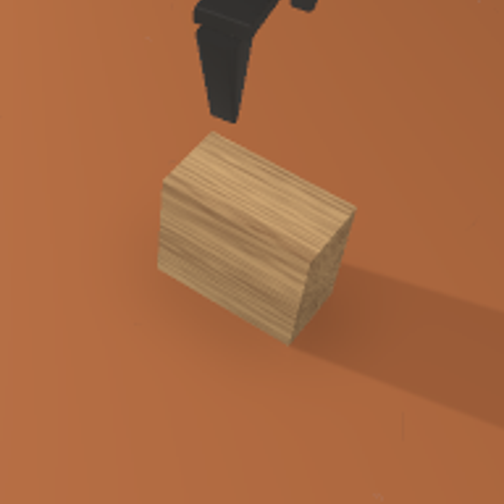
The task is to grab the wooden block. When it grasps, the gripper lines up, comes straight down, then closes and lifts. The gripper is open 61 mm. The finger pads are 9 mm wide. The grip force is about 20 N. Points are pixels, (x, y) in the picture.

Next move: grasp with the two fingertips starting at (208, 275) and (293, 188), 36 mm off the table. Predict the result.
It's held firmly, and lifts cleanly.
